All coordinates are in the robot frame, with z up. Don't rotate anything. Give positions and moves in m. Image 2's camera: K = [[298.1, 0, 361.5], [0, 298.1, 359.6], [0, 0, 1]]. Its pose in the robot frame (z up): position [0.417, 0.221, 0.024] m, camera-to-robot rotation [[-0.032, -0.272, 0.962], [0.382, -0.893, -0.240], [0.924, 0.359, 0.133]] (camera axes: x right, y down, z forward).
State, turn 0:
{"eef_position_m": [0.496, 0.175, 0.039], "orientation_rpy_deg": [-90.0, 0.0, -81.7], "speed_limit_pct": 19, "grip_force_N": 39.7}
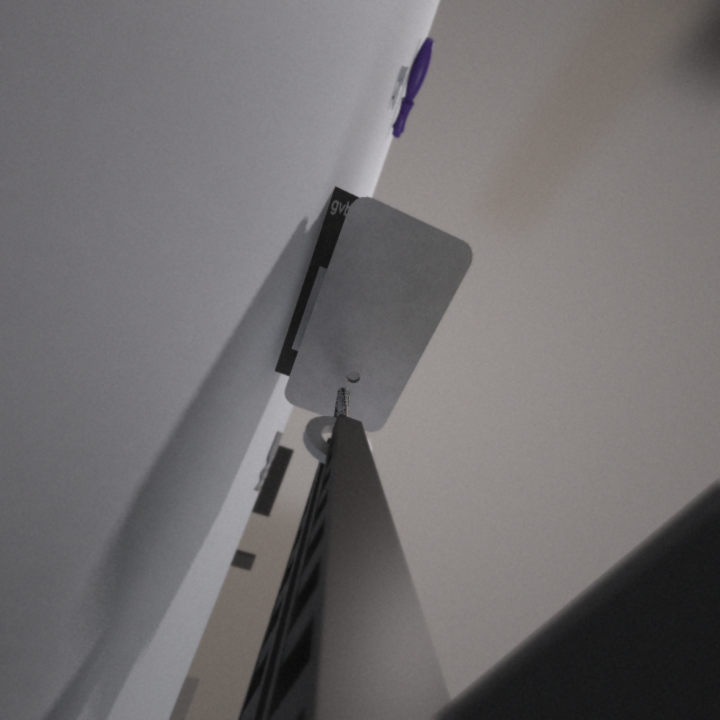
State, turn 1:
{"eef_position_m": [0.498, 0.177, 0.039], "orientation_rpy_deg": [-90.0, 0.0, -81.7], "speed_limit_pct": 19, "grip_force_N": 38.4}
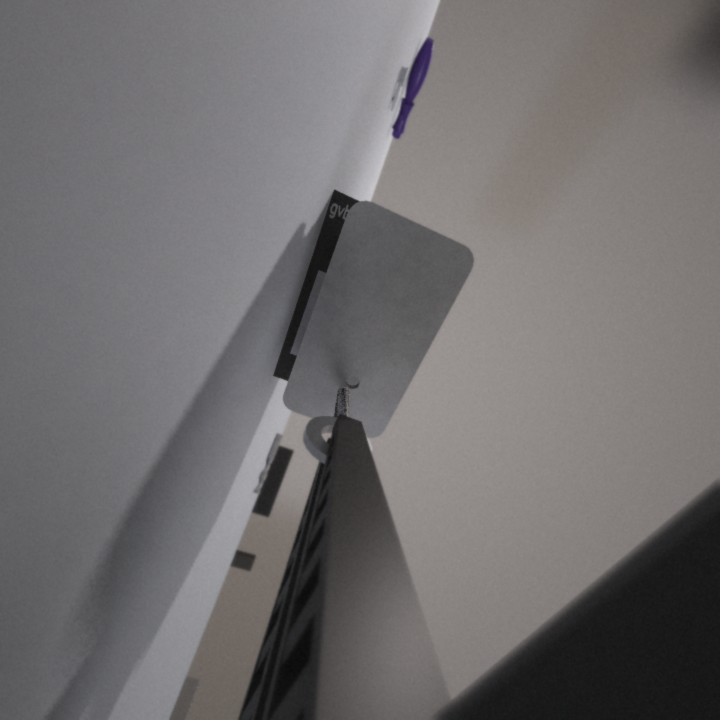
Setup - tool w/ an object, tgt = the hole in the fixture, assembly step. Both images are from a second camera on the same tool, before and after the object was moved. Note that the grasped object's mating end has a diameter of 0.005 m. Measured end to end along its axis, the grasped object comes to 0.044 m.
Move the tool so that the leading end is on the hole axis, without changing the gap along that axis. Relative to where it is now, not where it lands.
[-0.001, 0.004, 0.002]
